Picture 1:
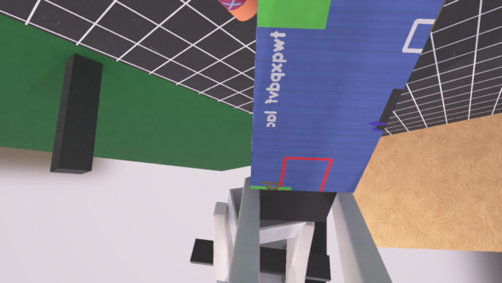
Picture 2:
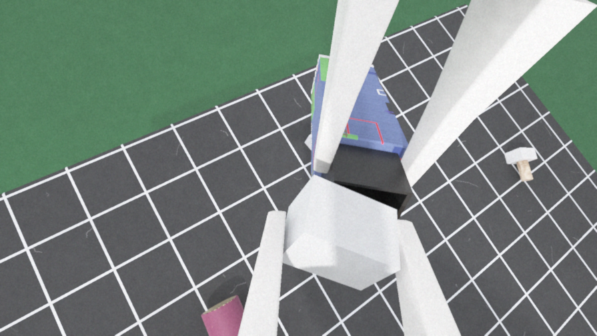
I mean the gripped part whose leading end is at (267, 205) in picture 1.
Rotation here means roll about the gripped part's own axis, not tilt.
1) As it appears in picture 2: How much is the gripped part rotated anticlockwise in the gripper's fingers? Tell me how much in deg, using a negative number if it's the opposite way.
-19
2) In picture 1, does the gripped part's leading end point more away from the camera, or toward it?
toward
